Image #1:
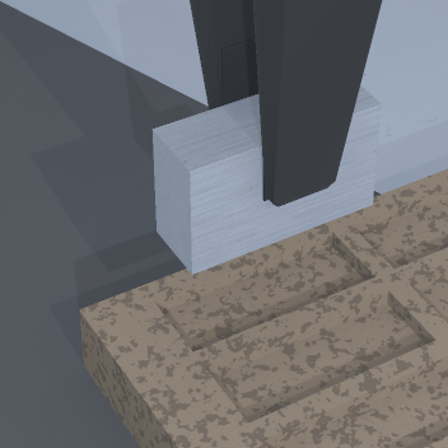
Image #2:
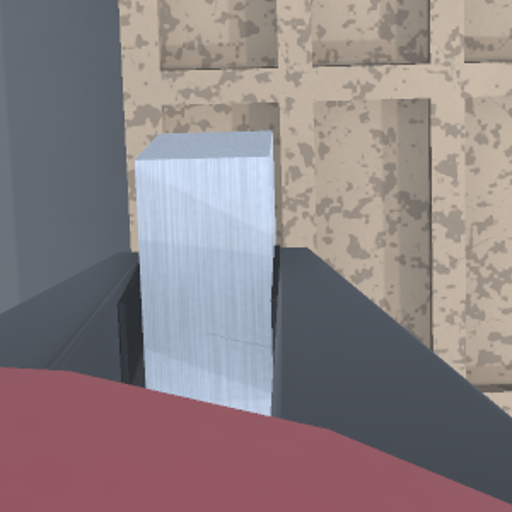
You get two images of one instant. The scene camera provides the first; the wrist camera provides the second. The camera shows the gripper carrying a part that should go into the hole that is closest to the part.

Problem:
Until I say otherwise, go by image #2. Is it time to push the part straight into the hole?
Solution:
Yes. It's lined up and straight, so push it straight in.

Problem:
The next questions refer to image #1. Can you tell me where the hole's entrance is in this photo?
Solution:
[266, 288]

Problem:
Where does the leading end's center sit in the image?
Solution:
[266, 218]

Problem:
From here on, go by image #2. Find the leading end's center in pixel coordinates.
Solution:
[221, 291]

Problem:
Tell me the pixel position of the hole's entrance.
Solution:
[226, 254]

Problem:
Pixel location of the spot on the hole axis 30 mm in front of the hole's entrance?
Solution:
[214, 301]

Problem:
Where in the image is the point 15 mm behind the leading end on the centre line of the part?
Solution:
[215, 319]

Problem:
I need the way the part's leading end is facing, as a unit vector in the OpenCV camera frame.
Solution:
[-0.01, -0.17, 0.99]

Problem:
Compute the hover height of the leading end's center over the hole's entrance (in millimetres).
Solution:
22

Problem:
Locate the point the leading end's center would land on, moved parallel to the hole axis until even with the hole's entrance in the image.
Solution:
[229, 259]

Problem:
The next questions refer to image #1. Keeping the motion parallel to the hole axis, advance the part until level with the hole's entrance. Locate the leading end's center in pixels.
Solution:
[264, 291]
